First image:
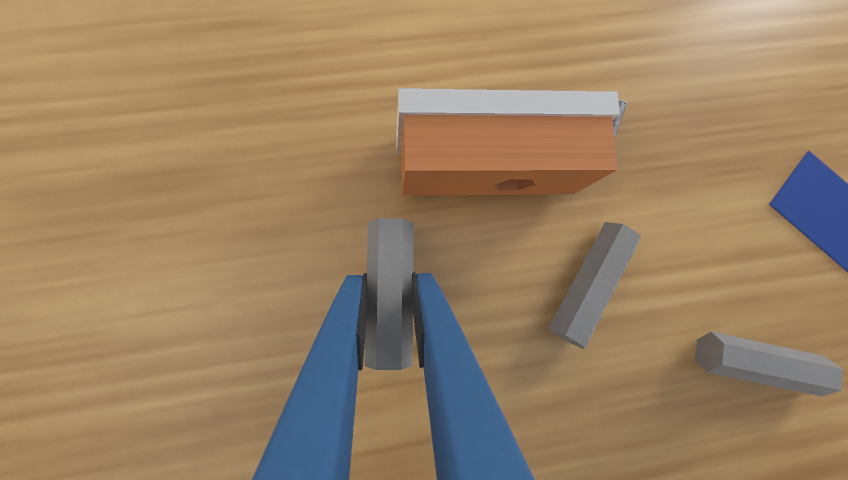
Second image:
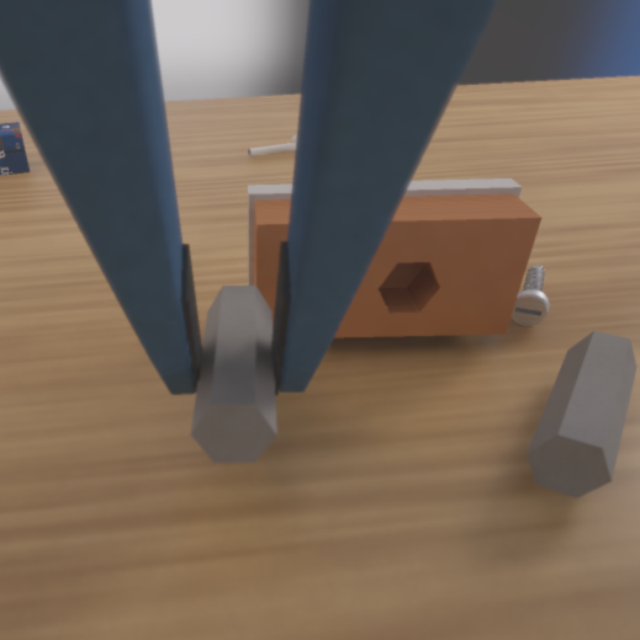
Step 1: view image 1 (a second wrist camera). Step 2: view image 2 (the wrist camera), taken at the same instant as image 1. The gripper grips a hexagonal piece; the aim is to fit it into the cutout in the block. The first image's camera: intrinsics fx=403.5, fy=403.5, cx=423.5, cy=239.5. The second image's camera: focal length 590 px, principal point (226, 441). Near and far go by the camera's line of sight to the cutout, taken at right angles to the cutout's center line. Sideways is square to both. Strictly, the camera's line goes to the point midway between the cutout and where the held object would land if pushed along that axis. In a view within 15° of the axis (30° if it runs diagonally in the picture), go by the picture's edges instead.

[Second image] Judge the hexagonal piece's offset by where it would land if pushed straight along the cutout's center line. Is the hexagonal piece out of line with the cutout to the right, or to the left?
left
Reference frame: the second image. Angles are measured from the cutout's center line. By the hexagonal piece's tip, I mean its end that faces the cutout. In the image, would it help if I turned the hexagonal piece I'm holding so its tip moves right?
No
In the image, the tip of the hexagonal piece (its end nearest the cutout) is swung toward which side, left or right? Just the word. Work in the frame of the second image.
right
